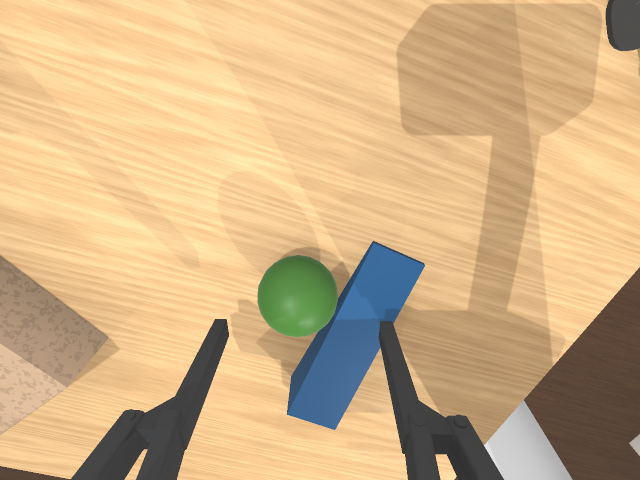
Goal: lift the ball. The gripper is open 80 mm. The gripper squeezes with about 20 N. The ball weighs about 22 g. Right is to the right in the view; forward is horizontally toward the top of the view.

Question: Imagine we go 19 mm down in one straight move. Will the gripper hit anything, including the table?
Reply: Yes.
